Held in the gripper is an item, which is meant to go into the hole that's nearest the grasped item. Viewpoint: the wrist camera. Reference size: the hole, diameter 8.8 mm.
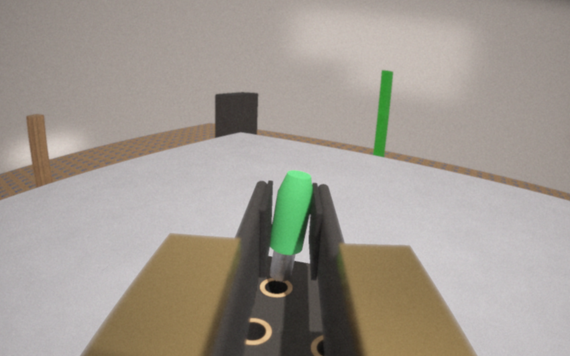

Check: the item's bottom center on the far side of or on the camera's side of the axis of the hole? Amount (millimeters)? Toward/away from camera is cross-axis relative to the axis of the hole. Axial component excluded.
far side, 2 mm
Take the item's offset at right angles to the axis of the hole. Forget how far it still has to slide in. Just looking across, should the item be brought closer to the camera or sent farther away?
closer
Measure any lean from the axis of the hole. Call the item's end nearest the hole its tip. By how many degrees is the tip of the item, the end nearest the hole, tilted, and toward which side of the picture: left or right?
7° to the left
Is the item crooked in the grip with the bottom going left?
yes
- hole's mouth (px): (276, 287)
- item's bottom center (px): (279, 277)
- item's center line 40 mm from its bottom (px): (298, 176)
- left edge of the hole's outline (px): (264, 286)
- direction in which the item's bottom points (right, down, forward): [-0.18, 0.91, 0.36]
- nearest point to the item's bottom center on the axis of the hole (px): (276, 280)
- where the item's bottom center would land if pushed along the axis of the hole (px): (279, 283)
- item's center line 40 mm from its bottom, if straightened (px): (283, 174)
